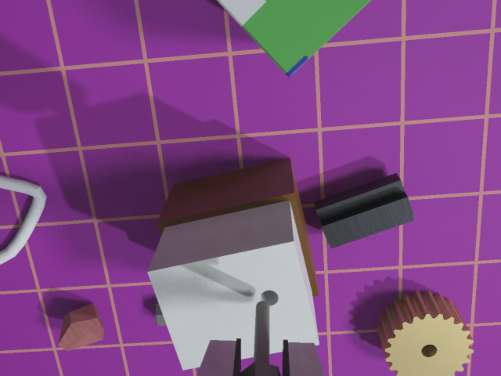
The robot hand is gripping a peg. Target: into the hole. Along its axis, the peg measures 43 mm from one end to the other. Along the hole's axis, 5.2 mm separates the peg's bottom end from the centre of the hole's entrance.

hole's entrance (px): [269, 298]
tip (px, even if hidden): [262, 306]
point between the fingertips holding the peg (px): [261, 353]
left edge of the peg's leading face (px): [257, 306]
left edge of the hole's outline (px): [260, 298]
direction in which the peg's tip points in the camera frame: [0.03, -0.34, 0.94]
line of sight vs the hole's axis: 33°
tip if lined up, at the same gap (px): [269, 307]
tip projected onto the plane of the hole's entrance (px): [262, 297]
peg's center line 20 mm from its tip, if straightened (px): [262, 345]

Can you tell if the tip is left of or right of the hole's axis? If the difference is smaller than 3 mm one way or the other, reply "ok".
ok

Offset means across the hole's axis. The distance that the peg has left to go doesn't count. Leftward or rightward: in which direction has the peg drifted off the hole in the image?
Leftward

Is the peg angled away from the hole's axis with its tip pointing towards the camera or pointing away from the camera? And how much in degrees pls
2° away
